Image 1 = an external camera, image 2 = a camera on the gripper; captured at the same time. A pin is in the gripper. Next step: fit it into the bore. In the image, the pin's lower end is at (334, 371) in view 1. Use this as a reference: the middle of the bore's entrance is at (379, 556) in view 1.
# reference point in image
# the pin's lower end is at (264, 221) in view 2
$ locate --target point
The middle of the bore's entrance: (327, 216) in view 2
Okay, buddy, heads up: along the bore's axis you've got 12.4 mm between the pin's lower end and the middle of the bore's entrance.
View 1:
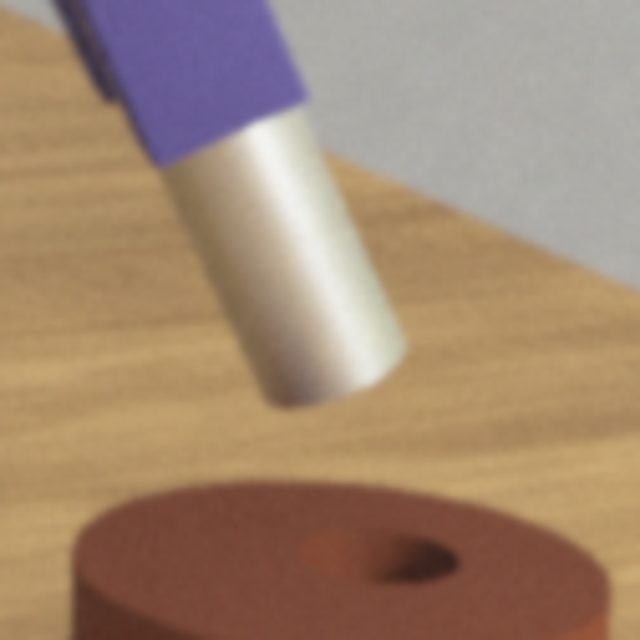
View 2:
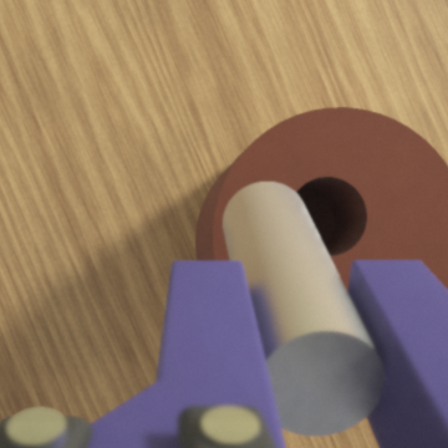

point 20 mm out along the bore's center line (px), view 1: (390, 336)
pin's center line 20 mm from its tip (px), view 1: (241, 167)
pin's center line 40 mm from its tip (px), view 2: (312, 360)
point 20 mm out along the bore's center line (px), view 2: (362, 207)
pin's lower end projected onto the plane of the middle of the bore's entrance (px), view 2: (252, 225)
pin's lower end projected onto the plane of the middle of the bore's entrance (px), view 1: (328, 505)
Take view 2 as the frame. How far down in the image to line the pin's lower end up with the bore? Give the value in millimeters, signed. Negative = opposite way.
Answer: -1.6
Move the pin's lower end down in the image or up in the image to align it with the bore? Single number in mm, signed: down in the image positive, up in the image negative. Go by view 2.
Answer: -1.6
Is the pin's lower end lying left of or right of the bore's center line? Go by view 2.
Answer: left
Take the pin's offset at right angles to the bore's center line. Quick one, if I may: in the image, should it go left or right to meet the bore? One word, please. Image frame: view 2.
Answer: right
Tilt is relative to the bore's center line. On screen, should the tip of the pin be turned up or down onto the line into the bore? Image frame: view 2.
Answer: down
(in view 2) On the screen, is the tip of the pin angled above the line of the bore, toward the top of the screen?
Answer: Yes
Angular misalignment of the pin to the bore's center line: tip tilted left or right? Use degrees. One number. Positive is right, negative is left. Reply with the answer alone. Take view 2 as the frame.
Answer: 2
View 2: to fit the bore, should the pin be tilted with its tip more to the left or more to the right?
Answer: left
